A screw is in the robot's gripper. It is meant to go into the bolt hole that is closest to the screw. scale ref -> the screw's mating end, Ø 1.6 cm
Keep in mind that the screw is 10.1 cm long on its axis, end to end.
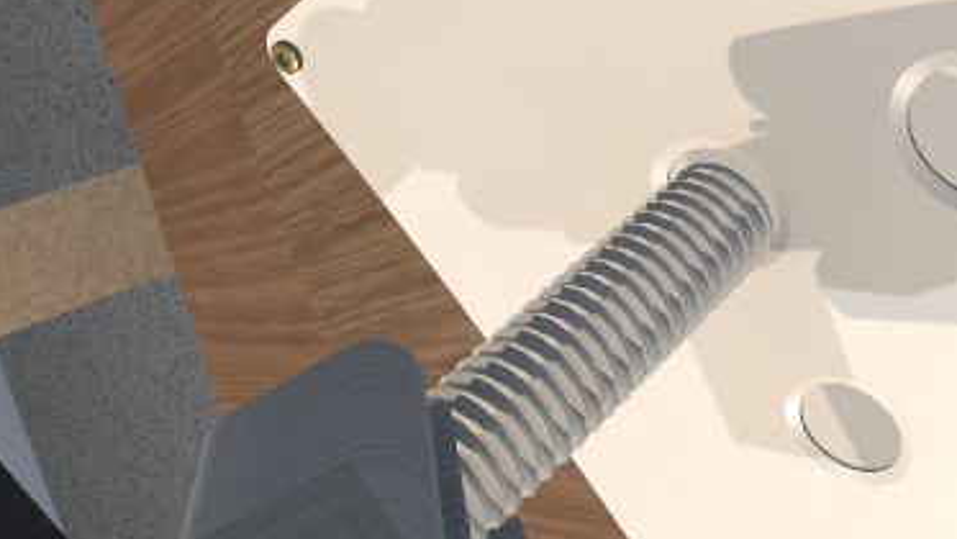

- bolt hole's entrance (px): (719, 206)
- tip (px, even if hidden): (723, 213)
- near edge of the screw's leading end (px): (749, 183)
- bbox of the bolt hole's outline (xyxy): [663, 151, 776, 258]
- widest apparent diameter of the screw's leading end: 111 px
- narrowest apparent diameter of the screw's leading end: 76 px
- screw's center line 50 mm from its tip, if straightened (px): (509, 465)
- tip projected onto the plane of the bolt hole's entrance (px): (730, 205)

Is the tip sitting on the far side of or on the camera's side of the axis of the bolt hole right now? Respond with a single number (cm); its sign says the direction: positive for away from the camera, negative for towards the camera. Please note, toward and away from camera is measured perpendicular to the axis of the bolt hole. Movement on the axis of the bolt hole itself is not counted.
-0.1

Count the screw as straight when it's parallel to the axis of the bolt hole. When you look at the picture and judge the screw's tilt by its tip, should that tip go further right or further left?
The tip should go further left.

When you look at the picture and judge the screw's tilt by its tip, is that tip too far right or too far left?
The tip is too far right.
